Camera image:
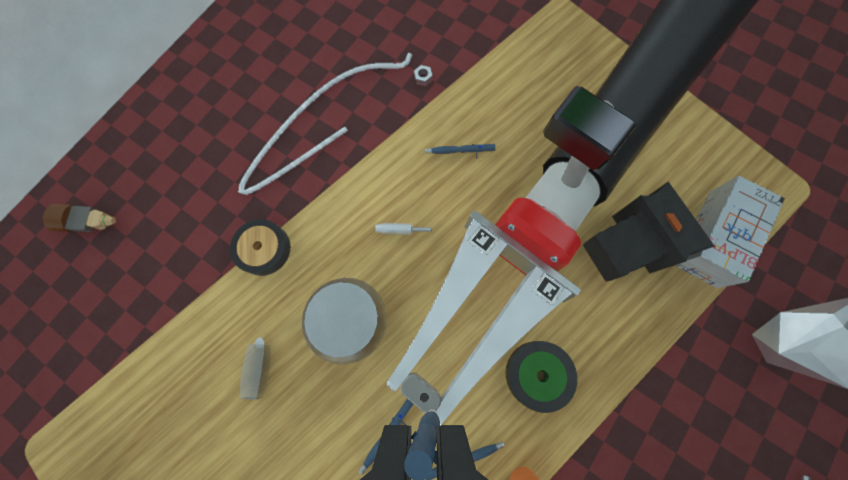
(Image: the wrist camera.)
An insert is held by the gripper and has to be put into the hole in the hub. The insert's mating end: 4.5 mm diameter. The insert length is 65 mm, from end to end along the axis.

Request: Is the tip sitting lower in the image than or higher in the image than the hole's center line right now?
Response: higher

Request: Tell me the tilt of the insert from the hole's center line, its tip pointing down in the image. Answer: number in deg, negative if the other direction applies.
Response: +1

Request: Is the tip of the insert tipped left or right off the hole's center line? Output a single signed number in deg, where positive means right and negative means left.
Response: +4

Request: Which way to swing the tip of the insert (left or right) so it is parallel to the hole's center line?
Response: left

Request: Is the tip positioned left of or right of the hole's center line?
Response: right

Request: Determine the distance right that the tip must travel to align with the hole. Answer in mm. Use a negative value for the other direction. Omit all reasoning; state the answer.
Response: -3.3

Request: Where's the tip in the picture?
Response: (432, 414)

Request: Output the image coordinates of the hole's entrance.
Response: (424, 397)

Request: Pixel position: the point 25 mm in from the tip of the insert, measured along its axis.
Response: (428, 428)

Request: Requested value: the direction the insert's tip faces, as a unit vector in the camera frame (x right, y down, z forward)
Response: [0.07, 0.24, 0.97]

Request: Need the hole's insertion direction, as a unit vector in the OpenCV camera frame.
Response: [0.00, 0.22, 0.97]

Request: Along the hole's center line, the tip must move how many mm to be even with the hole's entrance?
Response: Hard to tell from nearly end-on: about 45 to 71 mm. A side view would settle it.

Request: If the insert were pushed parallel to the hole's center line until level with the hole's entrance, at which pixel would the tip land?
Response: (430, 391)
